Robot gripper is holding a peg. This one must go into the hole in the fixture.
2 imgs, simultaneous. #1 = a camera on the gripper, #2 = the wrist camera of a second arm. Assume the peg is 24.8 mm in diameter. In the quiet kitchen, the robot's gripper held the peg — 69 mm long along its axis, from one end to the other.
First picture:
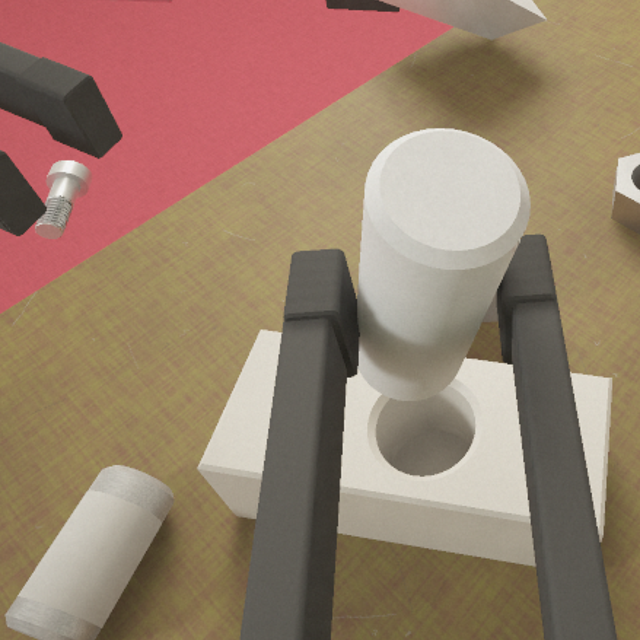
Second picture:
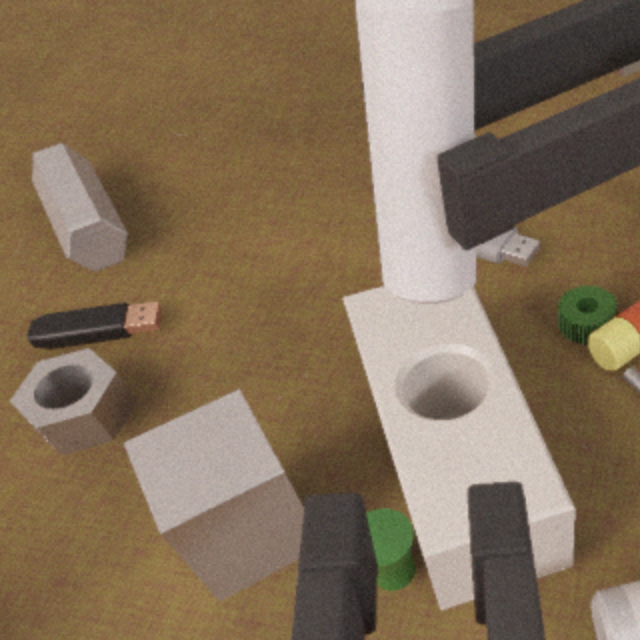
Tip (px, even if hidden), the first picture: (409, 350)
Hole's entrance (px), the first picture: (425, 423)
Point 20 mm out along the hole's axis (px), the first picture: (418, 388)
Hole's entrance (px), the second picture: (444, 381)
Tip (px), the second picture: (430, 285)
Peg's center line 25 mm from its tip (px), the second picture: (425, 193)
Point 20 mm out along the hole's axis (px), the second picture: (436, 336)
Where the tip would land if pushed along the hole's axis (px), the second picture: (447, 380)
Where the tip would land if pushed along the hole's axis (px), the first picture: (423, 426)

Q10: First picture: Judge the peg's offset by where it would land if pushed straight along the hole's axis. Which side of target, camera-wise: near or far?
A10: Near.

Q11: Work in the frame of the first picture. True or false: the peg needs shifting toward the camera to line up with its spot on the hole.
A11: False

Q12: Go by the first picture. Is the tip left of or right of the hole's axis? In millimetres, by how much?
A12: Left, 0.5 mm

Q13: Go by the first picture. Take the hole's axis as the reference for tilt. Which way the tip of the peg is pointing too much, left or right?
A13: It points too much to the left.

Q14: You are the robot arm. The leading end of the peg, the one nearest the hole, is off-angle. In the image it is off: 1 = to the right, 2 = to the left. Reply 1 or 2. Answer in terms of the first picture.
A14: 2

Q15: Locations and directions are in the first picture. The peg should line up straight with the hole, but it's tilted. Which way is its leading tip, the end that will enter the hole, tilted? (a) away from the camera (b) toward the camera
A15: a

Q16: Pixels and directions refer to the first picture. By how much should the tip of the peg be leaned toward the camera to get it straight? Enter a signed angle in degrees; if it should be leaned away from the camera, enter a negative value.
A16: 13°
